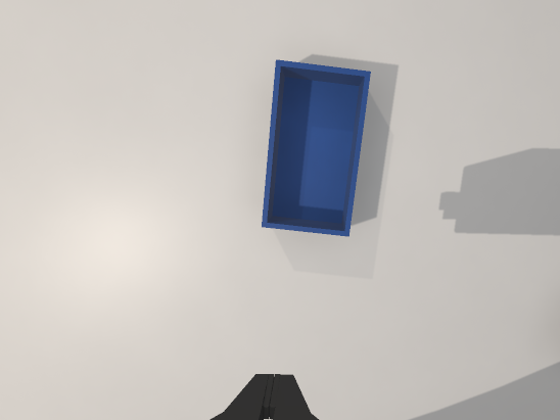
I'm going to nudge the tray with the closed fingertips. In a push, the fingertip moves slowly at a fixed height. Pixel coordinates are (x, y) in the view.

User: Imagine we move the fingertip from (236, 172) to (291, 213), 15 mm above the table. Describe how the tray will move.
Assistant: It slides, and turns counterclockwise by about 30° (seen from above).
